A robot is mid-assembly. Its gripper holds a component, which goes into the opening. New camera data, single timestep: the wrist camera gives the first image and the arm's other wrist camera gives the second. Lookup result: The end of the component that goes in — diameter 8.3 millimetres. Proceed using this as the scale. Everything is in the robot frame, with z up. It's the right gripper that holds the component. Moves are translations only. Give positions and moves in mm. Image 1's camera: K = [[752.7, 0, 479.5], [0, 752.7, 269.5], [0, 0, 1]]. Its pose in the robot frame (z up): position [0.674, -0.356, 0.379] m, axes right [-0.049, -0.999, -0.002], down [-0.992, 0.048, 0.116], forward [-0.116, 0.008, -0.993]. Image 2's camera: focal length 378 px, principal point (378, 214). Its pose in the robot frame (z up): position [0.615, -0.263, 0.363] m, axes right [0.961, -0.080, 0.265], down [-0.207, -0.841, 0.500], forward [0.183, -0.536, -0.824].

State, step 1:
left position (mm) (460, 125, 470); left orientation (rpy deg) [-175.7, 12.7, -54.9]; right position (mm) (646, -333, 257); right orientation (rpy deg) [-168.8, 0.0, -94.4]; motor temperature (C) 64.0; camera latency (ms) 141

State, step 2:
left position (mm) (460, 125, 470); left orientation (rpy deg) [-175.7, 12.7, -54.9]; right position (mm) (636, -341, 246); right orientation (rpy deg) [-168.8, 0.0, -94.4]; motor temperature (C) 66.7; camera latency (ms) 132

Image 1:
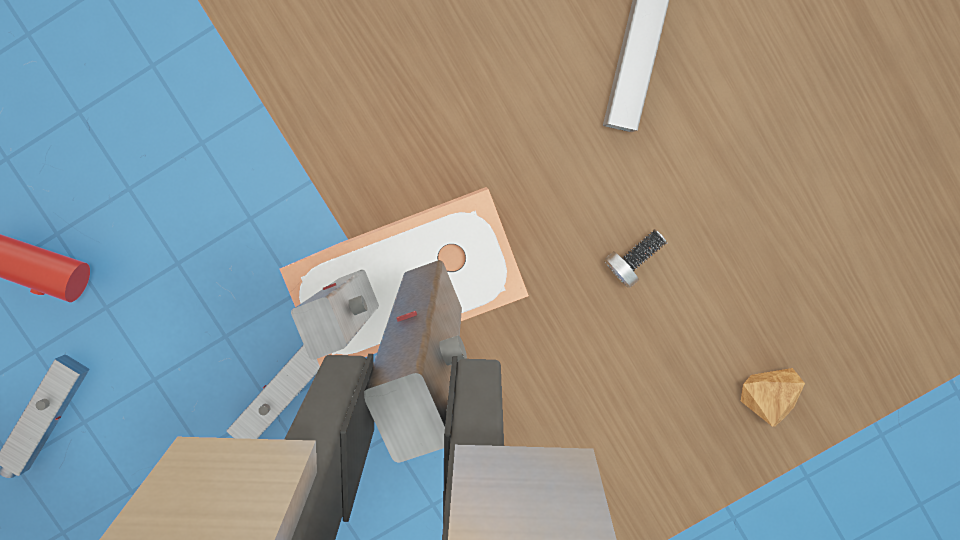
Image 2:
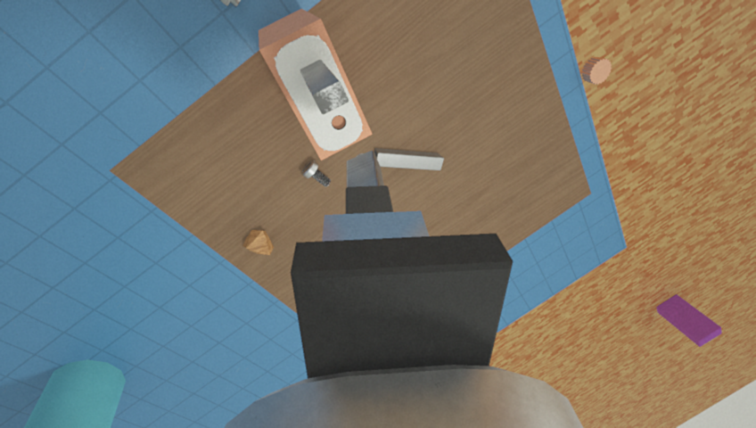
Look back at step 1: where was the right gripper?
(646, -333, 257)
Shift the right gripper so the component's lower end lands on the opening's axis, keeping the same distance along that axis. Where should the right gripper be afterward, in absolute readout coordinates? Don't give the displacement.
(636, -343, 246)
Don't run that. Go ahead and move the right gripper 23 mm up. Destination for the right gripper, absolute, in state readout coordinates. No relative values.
(636, -341, 269)
